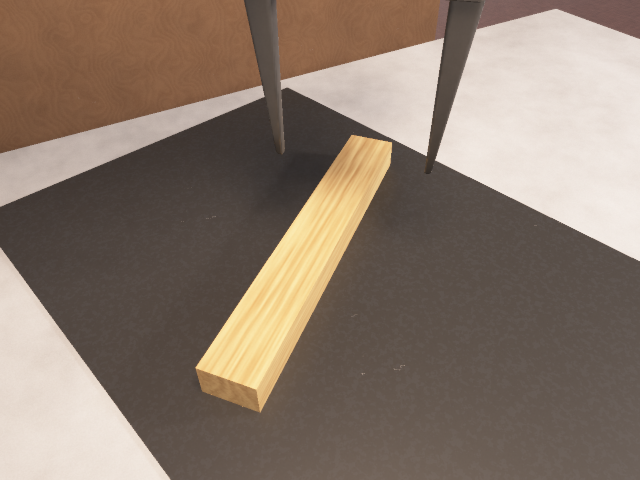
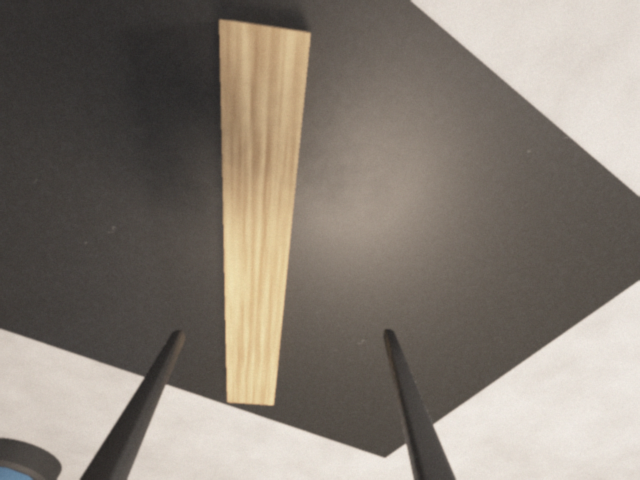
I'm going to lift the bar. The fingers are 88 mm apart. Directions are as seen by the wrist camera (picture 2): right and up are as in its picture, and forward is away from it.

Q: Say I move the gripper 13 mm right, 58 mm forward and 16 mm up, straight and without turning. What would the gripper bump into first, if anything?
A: The bar

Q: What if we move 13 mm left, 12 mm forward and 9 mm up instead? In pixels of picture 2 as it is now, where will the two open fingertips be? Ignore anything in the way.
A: (167, 308) and (352, 307)

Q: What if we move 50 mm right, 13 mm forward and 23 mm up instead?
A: (300, 278) and (483, 277)
